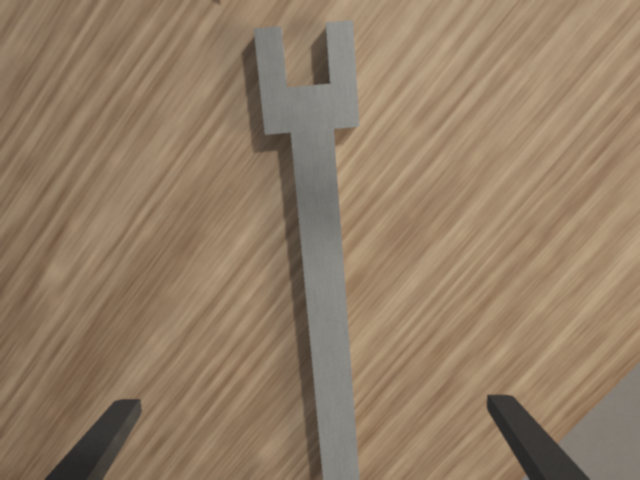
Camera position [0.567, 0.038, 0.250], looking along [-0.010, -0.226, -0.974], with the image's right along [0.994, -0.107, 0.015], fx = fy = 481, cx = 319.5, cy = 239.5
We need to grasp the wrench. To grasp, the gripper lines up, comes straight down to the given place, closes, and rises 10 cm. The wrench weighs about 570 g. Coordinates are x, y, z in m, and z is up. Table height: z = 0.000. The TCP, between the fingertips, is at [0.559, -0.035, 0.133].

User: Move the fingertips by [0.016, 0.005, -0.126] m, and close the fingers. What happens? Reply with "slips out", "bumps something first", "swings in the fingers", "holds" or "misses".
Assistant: holds

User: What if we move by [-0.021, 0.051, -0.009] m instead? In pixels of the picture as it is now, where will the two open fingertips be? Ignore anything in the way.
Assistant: [37, 224] and [390, 221]

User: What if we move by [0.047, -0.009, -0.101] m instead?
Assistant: [315, 294] and [511, 292]
